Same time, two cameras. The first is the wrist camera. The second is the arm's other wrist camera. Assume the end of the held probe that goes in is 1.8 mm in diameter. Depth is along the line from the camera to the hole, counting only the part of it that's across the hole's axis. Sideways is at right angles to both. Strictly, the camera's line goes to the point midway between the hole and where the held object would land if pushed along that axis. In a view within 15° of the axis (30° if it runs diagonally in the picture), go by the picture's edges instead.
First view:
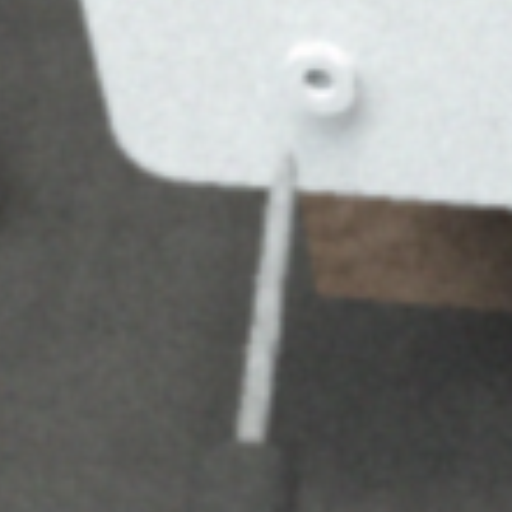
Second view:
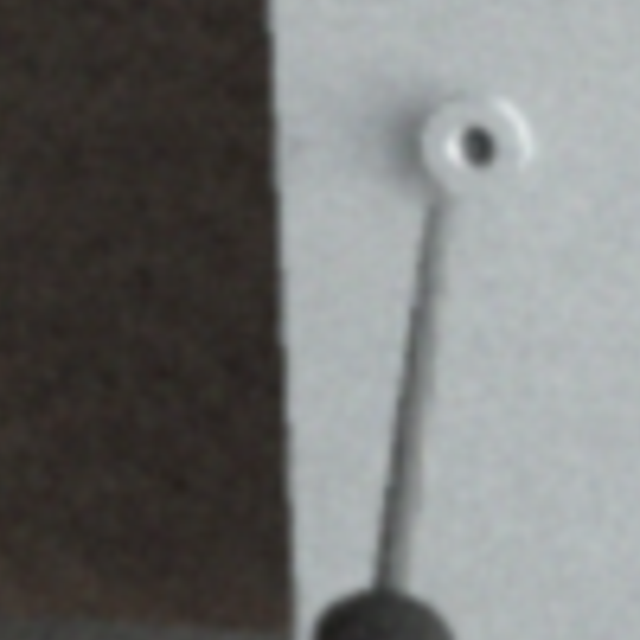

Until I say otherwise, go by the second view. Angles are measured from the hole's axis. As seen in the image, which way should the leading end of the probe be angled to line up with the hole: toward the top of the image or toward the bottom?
bottom

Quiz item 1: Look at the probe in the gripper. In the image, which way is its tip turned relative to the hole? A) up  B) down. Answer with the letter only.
A

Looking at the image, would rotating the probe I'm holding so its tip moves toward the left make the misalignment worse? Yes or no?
Yes

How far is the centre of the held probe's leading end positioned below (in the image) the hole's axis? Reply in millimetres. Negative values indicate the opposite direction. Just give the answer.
0.0
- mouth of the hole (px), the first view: (318, 83)
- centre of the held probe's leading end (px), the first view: (288, 149)
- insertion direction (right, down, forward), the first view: [0.22, -0.73, 0.64]
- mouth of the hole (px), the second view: (473, 148)
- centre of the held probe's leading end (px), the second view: (444, 191)
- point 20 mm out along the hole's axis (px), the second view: (398, 258)
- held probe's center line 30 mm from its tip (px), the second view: (401, 512)
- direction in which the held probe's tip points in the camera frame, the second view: [0.00, -0.65, 0.76]
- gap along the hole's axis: 8.3 mm
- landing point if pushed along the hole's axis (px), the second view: (474, 148)
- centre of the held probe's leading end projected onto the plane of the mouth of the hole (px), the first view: (318, 83)

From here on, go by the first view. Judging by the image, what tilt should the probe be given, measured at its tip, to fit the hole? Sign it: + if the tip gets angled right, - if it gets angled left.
8°

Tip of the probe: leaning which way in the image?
Left
